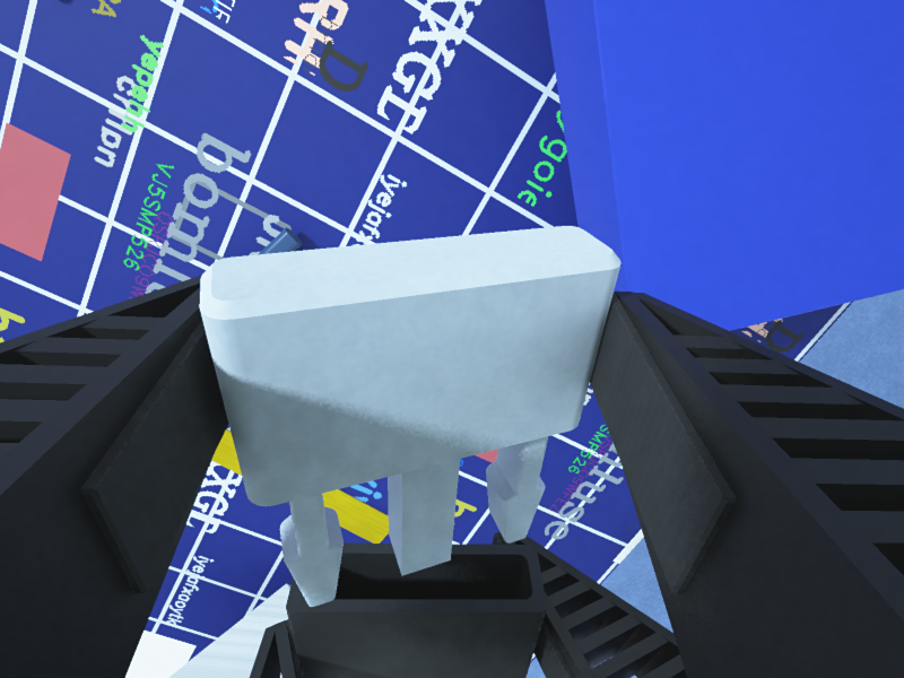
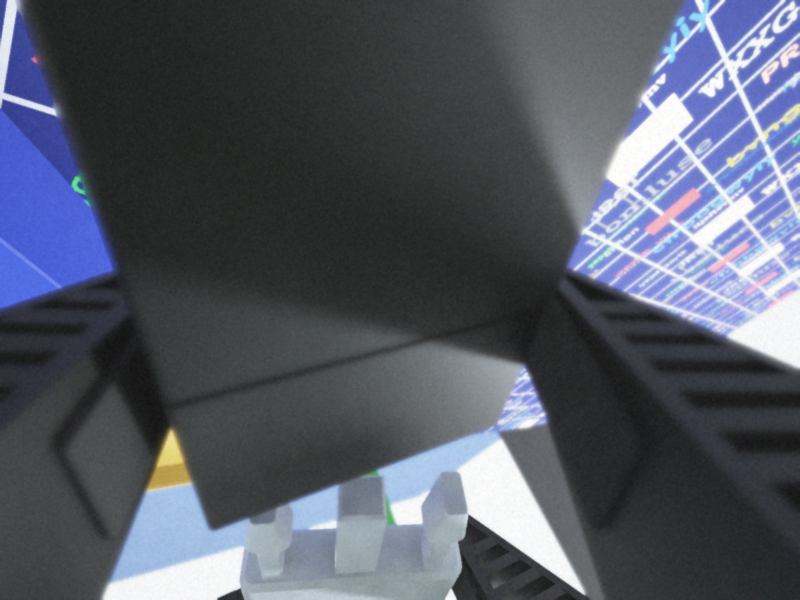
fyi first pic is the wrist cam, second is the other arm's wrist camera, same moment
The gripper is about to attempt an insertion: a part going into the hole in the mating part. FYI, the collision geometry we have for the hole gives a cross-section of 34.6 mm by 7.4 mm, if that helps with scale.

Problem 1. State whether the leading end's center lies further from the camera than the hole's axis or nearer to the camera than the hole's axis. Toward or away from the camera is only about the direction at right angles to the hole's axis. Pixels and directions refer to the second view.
nearer
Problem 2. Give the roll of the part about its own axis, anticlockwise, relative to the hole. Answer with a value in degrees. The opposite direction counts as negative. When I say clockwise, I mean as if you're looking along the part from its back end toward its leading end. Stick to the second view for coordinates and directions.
+20
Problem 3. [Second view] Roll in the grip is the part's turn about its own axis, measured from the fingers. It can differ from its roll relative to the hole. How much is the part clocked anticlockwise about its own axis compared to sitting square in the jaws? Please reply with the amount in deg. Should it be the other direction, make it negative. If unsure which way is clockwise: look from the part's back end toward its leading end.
+20
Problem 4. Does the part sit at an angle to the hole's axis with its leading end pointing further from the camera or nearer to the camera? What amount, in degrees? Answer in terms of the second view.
0°
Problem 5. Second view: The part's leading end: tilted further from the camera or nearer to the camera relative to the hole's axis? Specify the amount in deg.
0°
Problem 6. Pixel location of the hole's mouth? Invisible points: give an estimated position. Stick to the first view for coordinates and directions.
(419, 575)
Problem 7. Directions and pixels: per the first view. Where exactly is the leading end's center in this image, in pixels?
(418, 549)
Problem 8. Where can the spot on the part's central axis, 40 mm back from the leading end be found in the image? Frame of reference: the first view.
(428, 293)
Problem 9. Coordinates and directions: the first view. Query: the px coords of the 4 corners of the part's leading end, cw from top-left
(301, 561), (507, 501), (527, 537), (308, 608)
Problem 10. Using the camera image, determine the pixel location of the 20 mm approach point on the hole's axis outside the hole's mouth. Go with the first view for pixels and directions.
(422, 489)
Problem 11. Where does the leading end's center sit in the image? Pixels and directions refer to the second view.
(362, 495)
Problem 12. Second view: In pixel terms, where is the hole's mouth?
(358, 434)
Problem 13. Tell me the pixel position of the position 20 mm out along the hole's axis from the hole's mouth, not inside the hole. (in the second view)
(351, 504)
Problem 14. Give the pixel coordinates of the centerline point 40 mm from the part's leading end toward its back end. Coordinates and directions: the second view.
(349, 590)
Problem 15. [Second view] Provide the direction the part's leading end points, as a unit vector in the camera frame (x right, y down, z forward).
[0.13, -0.76, -0.64]
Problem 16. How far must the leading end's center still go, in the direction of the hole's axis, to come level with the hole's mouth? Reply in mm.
11.4 mm
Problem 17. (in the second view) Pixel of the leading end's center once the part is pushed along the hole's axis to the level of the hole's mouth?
(368, 453)
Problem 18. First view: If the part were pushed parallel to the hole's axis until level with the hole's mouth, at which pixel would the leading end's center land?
(417, 594)
